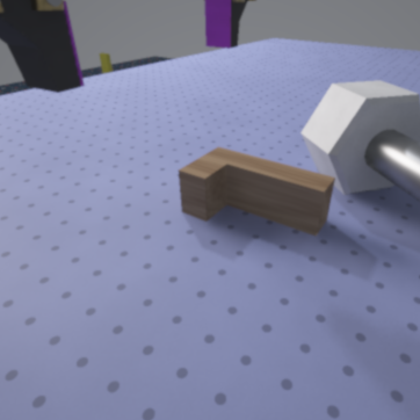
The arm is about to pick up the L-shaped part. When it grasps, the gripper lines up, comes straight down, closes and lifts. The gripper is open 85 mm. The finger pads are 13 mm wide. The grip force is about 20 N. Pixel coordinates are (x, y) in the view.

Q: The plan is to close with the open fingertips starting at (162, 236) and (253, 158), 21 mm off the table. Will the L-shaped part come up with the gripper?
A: Yes
